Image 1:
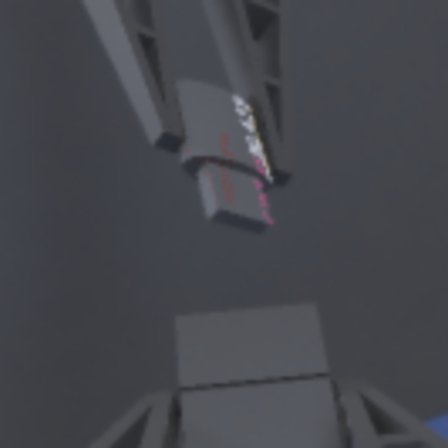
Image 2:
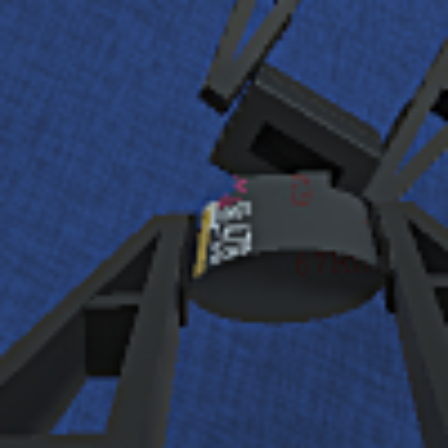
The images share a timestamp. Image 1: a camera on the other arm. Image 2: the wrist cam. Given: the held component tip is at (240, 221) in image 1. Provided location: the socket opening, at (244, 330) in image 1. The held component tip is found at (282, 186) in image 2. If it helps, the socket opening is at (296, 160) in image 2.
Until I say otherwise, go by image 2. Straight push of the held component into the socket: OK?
Not yet. Swing the held component's rear end 3° to the left and 5° toward the top of the picture, pivoting on its leading end. Twist it 33° clockwise, as seen from its rear end. Move the held component 1 mm to the right and 1 mm toward the bottom of the picture. Then guide it straight in.
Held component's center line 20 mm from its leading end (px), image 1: (219, 141)
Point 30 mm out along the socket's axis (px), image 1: (226, 183)
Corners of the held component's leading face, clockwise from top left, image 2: (237, 176), (325, 172), (326, 196), (238, 201)
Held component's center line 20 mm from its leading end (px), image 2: (284, 244)
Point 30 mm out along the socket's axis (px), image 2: (290, 211)
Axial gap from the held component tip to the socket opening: 21 mm
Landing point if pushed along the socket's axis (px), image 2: (287, 153)
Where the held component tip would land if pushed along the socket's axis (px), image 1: (254, 329)
